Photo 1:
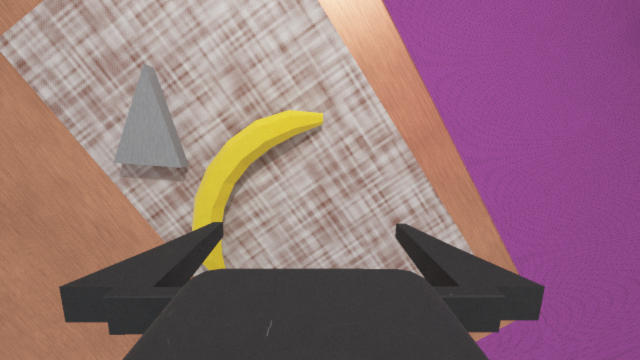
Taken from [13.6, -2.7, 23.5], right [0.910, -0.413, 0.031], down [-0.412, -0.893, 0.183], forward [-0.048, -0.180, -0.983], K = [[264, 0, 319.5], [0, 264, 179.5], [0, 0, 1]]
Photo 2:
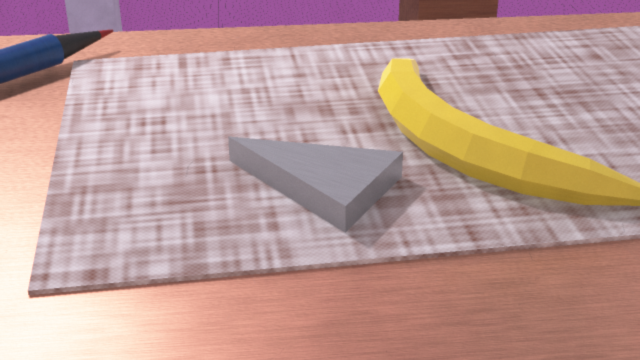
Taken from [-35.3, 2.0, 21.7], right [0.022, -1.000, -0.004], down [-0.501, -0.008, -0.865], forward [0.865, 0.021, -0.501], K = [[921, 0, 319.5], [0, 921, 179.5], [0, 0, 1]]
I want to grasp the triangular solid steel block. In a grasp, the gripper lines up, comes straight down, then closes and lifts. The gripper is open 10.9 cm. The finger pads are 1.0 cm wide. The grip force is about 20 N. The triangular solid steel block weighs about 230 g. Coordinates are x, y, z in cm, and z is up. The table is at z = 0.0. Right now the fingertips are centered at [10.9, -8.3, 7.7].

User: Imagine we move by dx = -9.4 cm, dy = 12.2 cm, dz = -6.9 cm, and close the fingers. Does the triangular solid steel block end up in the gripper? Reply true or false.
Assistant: true
